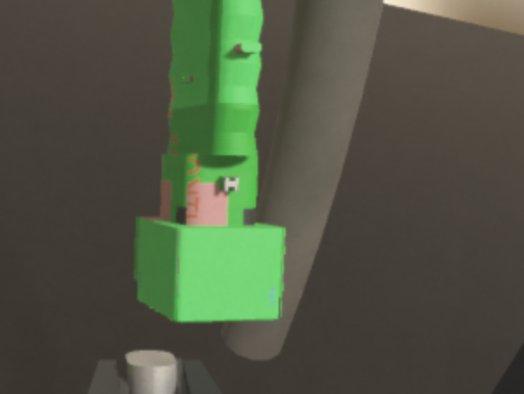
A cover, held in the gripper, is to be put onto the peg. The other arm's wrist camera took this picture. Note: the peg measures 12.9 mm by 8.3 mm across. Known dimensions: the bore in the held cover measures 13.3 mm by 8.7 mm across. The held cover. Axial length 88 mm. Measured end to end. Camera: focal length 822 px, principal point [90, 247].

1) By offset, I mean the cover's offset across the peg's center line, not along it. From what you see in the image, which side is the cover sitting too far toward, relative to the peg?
The right

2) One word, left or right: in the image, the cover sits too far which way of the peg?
right

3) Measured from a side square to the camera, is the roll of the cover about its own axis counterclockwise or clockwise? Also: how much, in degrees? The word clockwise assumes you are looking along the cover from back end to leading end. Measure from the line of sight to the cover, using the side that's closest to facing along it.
Counterclockwise, 22°

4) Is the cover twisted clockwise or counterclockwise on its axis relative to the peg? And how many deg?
Counterclockwise, 14°

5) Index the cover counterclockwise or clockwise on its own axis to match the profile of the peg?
Clockwise

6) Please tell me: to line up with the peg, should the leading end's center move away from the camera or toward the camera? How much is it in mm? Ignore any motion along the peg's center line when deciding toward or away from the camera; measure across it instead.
Toward, 7 mm

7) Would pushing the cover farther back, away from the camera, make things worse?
Yes

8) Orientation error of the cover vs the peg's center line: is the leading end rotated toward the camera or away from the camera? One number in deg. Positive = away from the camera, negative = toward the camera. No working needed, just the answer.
1

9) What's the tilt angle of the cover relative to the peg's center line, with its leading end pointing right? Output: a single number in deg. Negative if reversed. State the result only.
-1

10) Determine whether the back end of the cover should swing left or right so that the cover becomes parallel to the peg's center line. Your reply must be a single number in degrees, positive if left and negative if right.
1
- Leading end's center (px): [203, 307]
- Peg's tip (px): [150, 358]
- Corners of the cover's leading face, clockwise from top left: [131, 297], [227, 295], [284, 319], [174, 322]
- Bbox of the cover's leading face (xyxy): [131, 295, 284, 322]
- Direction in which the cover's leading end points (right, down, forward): [-0.02, 0.99, 0.11]
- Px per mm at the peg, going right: 5.8
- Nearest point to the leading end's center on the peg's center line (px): [151, 313]
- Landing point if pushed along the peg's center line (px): [202, 350]
